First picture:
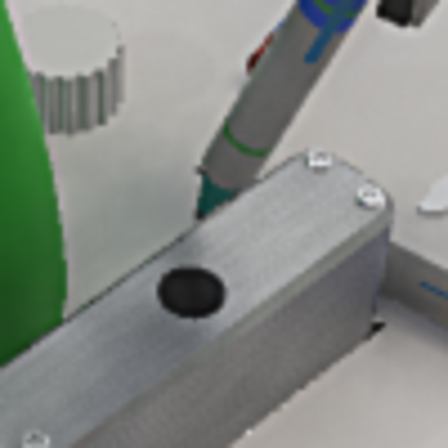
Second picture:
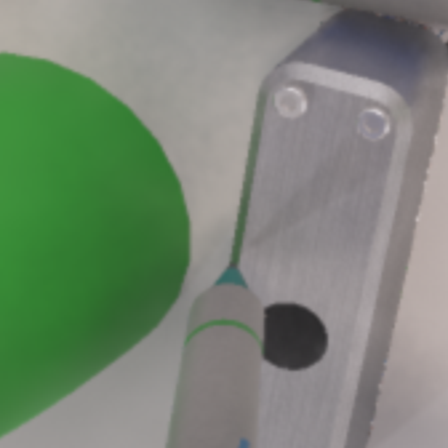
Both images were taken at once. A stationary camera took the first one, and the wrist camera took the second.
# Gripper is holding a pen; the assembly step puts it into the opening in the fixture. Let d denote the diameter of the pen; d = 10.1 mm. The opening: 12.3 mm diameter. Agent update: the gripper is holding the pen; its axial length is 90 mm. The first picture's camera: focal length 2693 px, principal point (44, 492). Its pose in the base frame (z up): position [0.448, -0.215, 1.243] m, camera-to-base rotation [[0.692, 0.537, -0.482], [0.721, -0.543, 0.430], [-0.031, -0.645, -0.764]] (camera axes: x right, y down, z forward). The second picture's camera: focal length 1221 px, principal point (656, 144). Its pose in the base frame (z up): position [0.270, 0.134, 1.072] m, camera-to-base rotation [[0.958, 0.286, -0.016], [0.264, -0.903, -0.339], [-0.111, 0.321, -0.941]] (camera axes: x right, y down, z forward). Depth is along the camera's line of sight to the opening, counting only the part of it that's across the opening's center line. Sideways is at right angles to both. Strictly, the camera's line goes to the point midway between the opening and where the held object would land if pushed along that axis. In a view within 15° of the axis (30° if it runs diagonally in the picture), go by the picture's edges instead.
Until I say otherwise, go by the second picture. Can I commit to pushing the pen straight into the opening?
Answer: Not yet. Swing the pen's rear end 13° to the left and 10° away from the viewer, pivoting on its leading end. Shift the pen 13.4 mm to the right and 7.0 mm away from the viewer. Then slide it straight in.
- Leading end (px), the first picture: (196, 219)
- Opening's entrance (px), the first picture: (191, 292)
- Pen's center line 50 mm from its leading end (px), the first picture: (298, 54)
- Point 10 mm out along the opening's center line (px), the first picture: (196, 254)
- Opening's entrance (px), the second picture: (289, 336)
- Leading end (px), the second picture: (233, 265)
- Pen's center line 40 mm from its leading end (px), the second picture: (217, 400)
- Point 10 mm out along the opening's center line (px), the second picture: (269, 369)
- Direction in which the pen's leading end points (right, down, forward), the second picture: [-0.27, -0.33, 0.91]
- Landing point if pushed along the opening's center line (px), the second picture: (237, 259)
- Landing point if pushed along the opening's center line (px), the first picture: (195, 228)
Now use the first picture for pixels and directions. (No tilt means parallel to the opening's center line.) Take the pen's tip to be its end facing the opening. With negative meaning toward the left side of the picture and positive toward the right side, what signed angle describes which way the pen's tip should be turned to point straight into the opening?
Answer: +15°
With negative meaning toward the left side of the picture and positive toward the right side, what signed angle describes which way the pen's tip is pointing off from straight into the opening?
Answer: -15°
